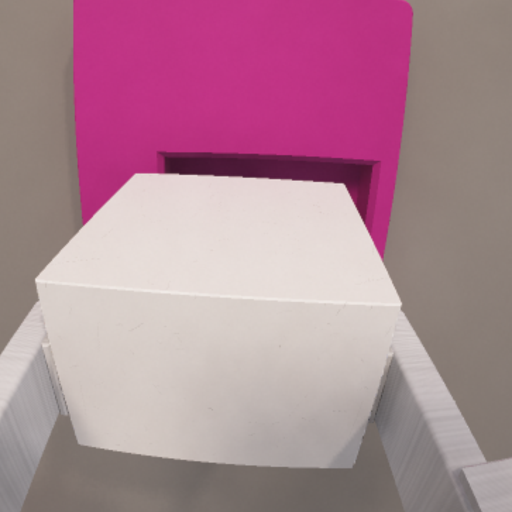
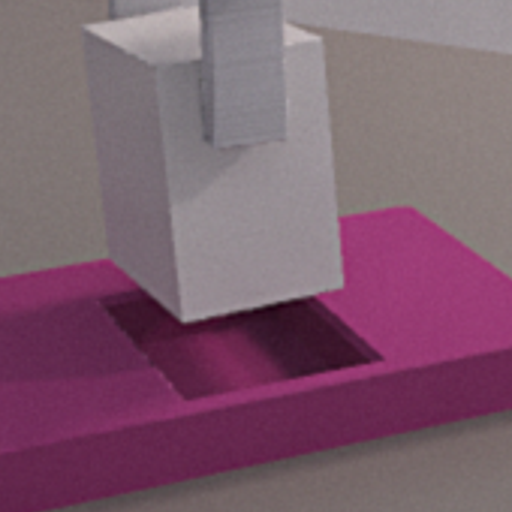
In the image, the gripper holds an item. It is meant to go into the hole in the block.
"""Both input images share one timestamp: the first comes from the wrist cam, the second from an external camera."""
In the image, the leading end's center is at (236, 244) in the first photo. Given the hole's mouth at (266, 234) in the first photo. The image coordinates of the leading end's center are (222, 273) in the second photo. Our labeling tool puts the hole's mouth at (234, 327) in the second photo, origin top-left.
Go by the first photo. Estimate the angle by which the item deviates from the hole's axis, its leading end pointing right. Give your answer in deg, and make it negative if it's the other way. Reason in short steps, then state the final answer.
Leading end at (236, 244)
50 mm back along its center line: (218, 349)
If it were straight, that would be at (237, 345)
The difference has a component of 19.8 px left
At about 4.96 px/mm, that's 19.8 / 4.96 = 4.0 mm
Its back end leans asin(4.0 / 50) = 5° that way, so its leading end points right
Answer: 5

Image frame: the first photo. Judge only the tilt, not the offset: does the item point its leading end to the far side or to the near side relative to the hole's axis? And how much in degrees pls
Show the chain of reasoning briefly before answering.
If it were straight, the item would be seen about 24° from end-on
It's seen about 25° from end-on
Its back end leans 25 - 24 = 1° to the far side, so its leading end points to the near side
Answer: 1 degree to the near side

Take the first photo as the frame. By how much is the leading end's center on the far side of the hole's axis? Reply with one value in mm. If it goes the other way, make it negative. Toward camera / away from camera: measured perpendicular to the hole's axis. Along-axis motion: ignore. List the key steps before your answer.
The first photo: leading end at (236, 244), hole at (266, 234)
The second photo: leading end at (222, 273), hole at (234, 327)
Let g be the gap along the axis, d the offset away from the first photo's camera, and s the offset to the right in the first photo
s ≈ -9.8 mm
In the first photo it looks 1.4 mm out along the axis: 0.39 g + 0.92 d + 0.08 s = 1.4
In the second photo it looks 14.1 mm out along the axis: 0.92 g - 0.18 d - 0.35 s = 14.1
Solving: g = 11.1 mm, d = -2.3 mm
Answer: -2.3

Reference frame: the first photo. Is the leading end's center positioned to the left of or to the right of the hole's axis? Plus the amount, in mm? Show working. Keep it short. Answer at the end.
Leading end at (236, 244), hole at (266, 234)
Gap along the axis ≈ 11.1 mm
Pushed straight in, it lands at (236, 230)
Its miss has a component of 30.3 px left
Scale that way ≈ 3.09 px/mm
Offset = 30.3 / 3.09 = 9.8 mm
Answer: 9.8 mm left
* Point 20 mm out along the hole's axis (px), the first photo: (271, 261)
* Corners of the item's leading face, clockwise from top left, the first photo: (136, 172), (343, 183), (326, 308), (144, 297)
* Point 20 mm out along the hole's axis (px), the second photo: (230, 254)
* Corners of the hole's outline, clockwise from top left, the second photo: (103, 299), (274, 267), (376, 358), (187, 397)
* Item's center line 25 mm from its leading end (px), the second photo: (212, 179)
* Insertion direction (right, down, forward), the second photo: [0.04, 0.93, 0.37]
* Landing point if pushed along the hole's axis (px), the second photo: (224, 313)
